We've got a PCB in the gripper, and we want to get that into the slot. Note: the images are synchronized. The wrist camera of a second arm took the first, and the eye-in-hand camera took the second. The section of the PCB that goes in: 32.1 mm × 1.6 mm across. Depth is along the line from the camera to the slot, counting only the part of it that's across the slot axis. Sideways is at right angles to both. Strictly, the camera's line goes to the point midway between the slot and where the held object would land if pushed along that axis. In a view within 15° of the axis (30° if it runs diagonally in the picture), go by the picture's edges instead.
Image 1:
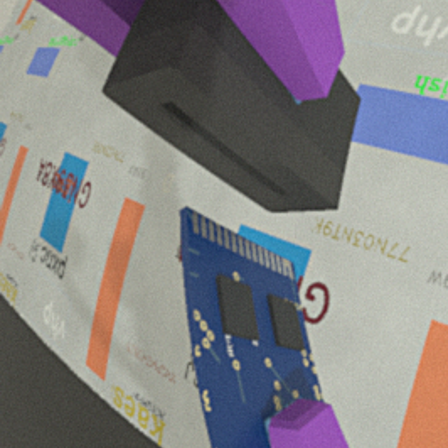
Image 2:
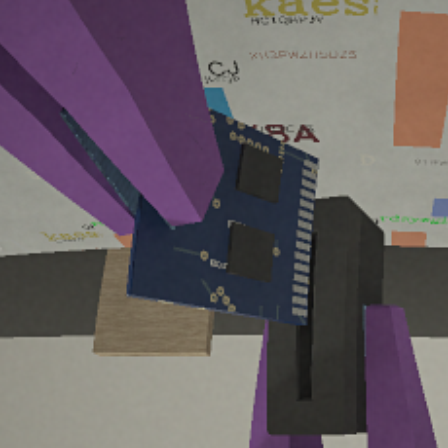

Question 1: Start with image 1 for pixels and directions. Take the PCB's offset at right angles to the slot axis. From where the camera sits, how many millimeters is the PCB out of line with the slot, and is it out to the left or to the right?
5 mm, to the right
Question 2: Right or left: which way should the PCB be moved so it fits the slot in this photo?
left
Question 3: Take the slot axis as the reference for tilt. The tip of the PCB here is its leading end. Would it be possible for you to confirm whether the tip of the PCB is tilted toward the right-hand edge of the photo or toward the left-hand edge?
It is tilted toward the left-hand edge.
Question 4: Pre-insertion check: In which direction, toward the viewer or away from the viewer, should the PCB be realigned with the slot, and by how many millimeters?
Toward the viewer, 12 mm
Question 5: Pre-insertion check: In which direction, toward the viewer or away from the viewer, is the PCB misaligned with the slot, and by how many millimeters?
Away from the viewer, 12 mm
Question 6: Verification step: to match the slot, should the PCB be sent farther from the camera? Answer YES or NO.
NO
